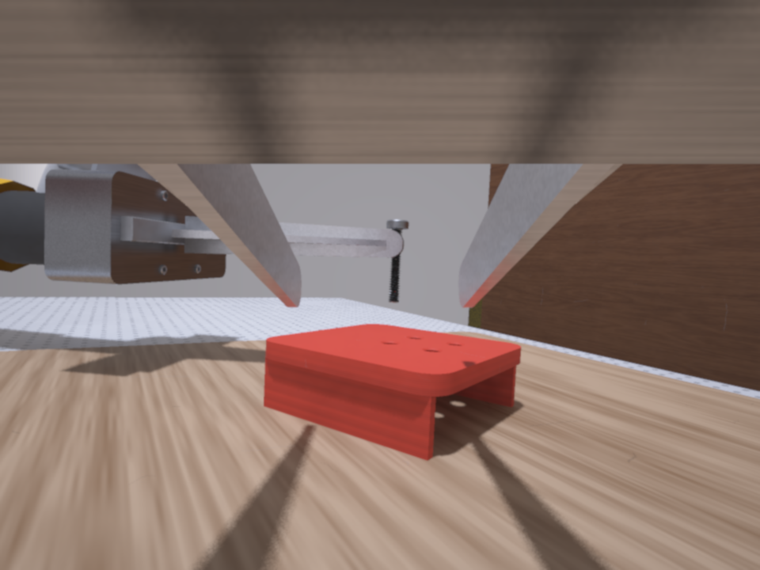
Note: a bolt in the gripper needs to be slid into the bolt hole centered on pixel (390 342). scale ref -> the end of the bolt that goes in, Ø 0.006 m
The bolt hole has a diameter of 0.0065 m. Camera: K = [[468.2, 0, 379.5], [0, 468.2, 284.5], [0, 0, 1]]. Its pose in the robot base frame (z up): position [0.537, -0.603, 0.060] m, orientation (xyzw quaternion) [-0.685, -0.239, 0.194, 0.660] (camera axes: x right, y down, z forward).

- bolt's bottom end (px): (393, 302)
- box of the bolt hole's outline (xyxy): [381, 341, 398, 344]
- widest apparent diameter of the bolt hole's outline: 16 px
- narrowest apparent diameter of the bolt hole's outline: 3 px
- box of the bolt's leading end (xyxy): [388, 301, 399, 302]
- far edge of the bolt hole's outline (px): (390, 341)
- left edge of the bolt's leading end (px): (388, 301)
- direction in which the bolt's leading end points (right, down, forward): [-0.05, 1.00, 0.05]
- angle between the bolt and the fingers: 90°
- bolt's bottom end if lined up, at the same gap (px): (391, 313)
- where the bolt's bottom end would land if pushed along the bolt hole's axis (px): (392, 324)
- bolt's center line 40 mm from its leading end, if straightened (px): (397, 224)
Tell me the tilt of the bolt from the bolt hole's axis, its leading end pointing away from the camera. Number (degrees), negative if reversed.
0
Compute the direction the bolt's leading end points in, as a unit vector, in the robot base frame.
[0.00, 0.00, -1.00]
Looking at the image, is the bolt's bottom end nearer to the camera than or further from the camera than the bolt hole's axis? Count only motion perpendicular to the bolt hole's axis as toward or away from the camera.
further
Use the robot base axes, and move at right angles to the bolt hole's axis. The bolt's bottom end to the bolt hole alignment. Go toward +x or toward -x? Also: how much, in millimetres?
+x, 29 mm
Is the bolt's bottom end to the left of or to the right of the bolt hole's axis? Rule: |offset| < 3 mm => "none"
none
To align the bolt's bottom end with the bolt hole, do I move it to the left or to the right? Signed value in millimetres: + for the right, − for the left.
-1
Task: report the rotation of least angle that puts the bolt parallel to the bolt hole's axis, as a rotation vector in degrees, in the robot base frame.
[0, 0, 0]
